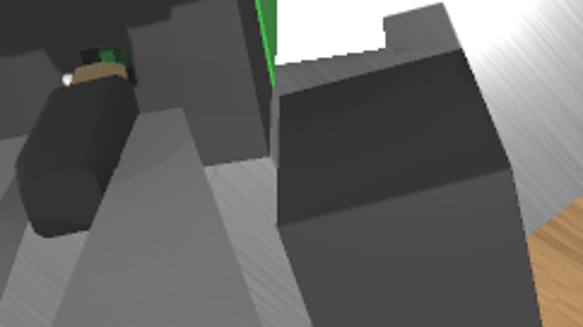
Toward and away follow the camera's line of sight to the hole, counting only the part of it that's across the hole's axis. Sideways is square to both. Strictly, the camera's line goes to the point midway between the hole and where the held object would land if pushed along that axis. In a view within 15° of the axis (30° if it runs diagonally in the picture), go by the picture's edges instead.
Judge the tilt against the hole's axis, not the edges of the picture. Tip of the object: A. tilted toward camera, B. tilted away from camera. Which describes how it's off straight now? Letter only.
B
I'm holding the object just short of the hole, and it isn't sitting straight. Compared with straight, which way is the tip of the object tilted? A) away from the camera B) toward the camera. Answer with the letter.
A
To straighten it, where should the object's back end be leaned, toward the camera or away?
It should be leaned away from the camera.
